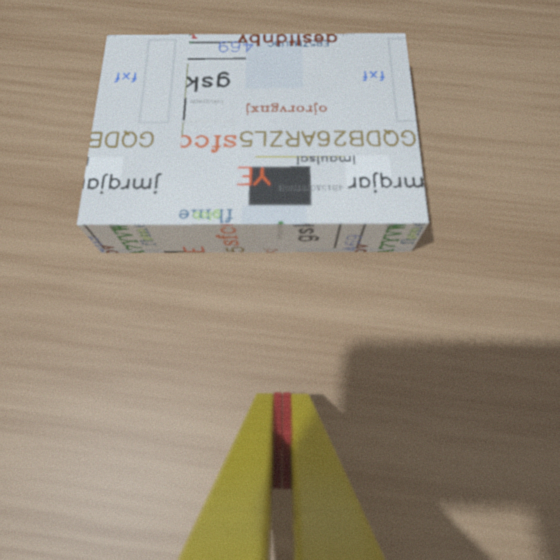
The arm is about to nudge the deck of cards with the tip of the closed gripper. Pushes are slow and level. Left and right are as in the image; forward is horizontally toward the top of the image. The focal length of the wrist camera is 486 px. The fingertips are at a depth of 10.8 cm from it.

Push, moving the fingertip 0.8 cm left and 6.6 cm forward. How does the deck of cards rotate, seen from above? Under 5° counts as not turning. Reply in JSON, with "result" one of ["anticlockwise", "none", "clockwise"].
{"result": "none"}
